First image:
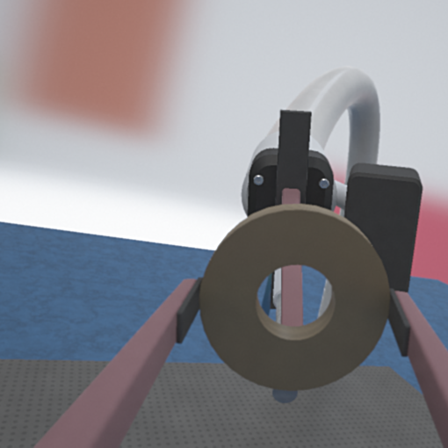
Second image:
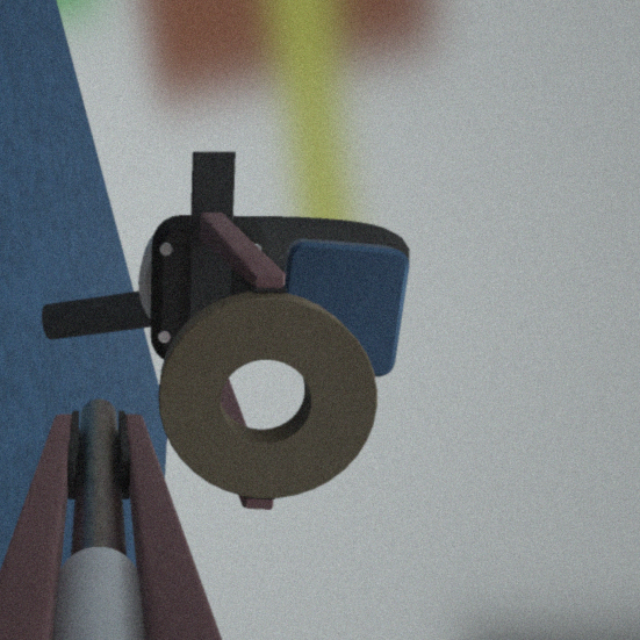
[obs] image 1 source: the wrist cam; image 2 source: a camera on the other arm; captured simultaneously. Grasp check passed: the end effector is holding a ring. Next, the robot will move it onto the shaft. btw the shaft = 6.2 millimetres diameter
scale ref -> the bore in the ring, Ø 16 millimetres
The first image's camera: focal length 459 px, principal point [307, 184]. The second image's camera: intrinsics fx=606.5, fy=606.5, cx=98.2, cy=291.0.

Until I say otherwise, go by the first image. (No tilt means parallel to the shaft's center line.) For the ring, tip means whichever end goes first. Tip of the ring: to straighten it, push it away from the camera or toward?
Toward
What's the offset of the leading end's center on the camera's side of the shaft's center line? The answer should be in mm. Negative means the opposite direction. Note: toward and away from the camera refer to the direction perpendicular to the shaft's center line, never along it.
+30
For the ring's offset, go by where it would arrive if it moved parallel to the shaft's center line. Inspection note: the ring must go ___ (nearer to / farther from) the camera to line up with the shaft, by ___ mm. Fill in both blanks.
Farther from, 30 mm
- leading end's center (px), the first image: [294, 291]
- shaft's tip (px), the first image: [285, 392]
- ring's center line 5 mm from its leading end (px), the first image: [295, 300]
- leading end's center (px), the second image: [265, 402]
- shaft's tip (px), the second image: [98, 415]
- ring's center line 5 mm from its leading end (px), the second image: [261, 392]
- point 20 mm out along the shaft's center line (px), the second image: [98, 376]
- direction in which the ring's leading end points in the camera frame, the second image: [-0.13, 0.20, -0.97]
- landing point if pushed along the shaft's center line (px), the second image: [273, 412]
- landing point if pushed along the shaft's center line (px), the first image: [294, 280]
